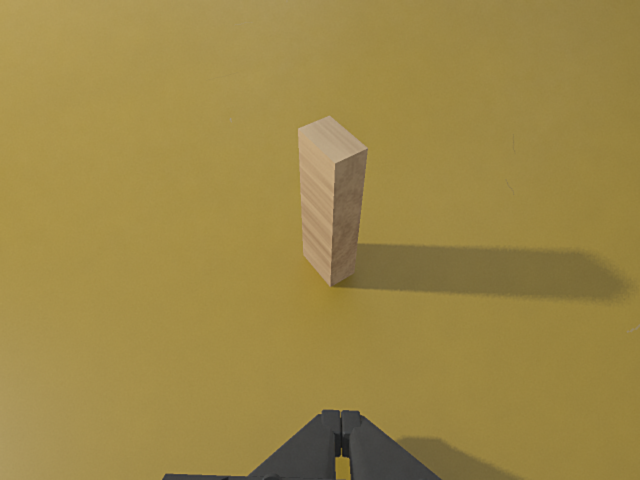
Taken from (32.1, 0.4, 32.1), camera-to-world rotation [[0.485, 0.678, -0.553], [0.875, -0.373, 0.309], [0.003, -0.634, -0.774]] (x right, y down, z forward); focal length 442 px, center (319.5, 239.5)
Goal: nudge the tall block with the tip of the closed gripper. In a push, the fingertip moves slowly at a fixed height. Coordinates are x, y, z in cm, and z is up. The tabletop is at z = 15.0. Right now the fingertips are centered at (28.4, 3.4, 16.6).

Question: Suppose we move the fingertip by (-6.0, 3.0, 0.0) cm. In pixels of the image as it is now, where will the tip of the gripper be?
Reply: (329, 261)

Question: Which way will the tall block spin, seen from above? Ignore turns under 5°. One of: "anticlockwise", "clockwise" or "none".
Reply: none

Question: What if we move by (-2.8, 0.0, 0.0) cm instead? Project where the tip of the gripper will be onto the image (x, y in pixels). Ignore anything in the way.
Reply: (301, 353)

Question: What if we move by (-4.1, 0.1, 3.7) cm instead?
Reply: (281, 269)
